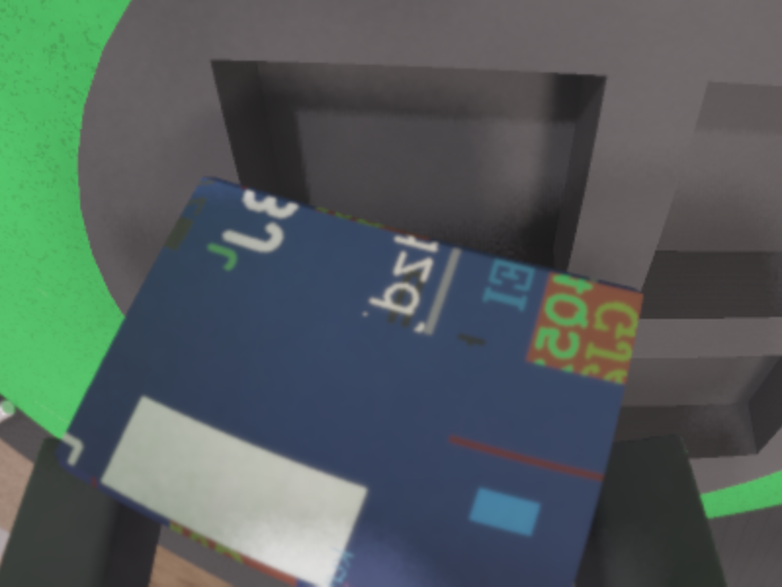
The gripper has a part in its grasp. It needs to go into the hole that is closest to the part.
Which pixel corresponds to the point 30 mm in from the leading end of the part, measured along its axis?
(329, 559)
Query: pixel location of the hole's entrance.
(407, 209)
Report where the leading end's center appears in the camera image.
(422, 316)
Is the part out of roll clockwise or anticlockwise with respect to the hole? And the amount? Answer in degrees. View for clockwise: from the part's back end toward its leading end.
0°
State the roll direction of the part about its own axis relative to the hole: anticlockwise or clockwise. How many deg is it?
0°
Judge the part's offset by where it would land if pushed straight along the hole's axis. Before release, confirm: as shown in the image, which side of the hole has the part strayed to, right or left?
Right
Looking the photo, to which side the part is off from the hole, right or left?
Right
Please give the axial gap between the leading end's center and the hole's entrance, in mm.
16.1 mm
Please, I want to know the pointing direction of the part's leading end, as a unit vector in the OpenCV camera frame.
[0.33, -0.76, 0.57]
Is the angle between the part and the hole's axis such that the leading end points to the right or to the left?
right
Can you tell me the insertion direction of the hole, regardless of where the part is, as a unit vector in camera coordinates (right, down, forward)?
[0.11, -0.62, 0.78]
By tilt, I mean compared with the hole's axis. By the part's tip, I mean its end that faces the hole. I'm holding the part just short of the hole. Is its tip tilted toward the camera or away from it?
Toward the camera.
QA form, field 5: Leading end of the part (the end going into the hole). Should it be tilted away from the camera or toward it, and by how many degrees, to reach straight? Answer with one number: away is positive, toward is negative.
15°
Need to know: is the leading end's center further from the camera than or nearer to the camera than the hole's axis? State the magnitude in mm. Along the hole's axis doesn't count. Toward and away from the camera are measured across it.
further, 0.8 mm
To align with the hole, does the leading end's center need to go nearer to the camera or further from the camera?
nearer
